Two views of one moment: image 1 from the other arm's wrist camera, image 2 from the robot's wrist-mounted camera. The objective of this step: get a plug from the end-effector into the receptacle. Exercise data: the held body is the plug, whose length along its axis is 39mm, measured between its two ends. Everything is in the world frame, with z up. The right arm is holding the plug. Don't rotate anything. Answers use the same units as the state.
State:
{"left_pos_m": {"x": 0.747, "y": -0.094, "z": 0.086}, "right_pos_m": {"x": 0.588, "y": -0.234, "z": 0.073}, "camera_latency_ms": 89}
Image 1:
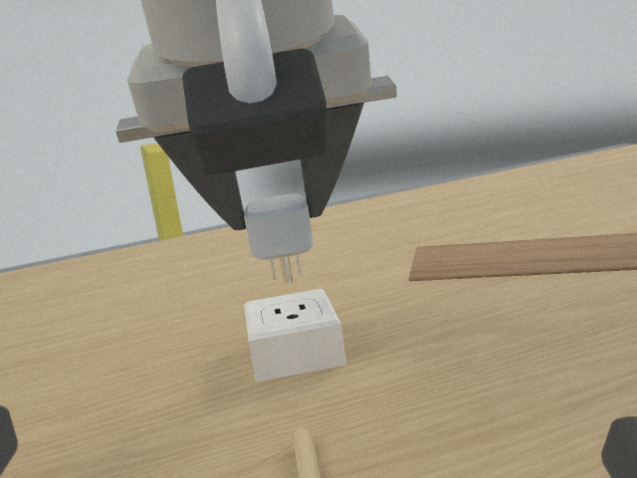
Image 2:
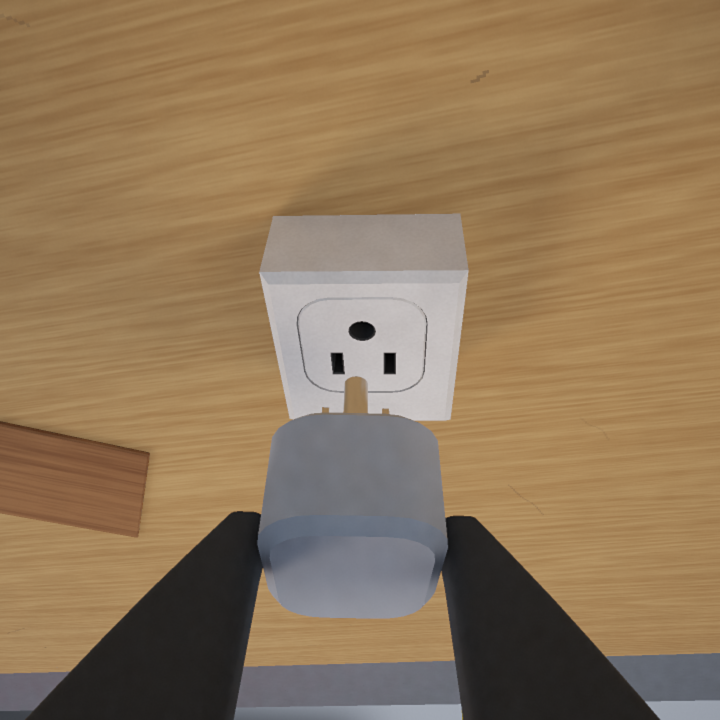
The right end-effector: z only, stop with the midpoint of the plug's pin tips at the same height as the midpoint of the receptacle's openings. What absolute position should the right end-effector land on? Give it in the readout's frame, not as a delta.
{"x": 0.588, "y": -0.234, "z": 0.054}
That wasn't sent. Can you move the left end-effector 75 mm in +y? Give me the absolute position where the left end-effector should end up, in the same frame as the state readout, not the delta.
{"x": 0.747, "y": -0.019, "z": 0.086}
